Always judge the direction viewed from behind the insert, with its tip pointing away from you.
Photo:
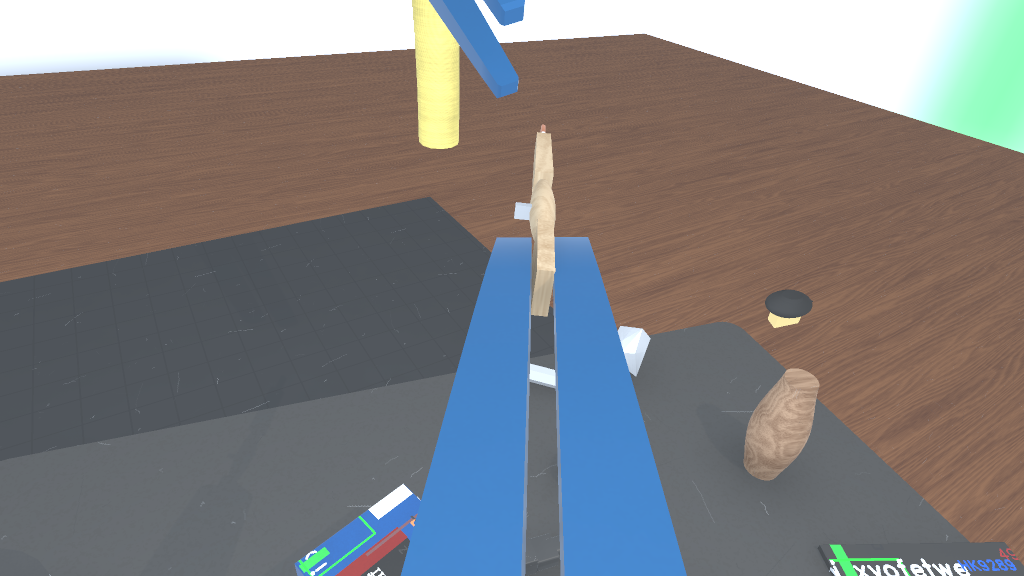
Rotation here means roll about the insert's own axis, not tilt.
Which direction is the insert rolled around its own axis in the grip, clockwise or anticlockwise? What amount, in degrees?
8° clockwise
